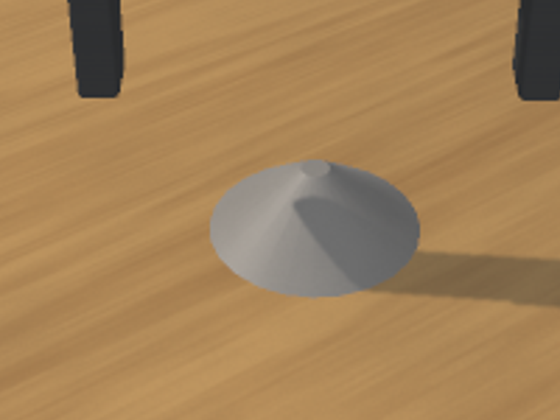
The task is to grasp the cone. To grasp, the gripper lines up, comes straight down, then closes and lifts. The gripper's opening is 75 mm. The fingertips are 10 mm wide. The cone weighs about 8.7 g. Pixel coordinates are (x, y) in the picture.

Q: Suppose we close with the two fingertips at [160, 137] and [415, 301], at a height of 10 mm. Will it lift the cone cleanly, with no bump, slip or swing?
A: No
